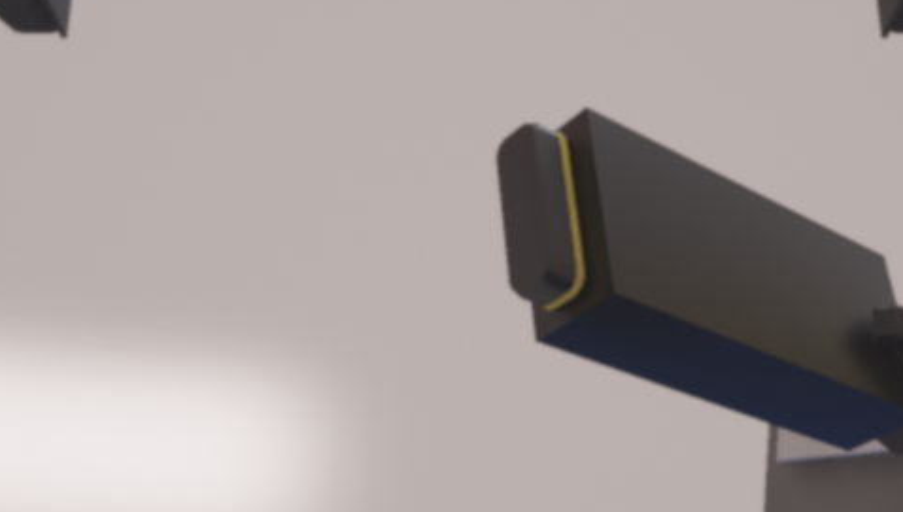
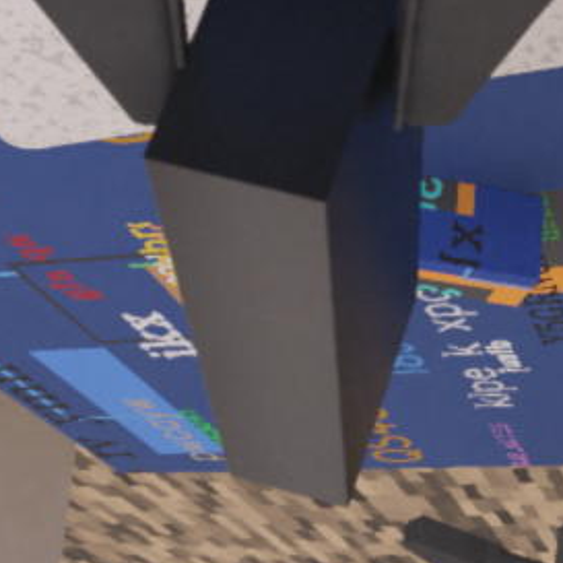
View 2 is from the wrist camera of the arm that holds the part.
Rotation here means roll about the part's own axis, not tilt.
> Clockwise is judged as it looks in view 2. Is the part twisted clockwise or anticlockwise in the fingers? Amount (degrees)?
clockwise, 18°

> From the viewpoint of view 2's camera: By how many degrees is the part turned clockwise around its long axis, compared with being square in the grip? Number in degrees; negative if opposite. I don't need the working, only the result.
18
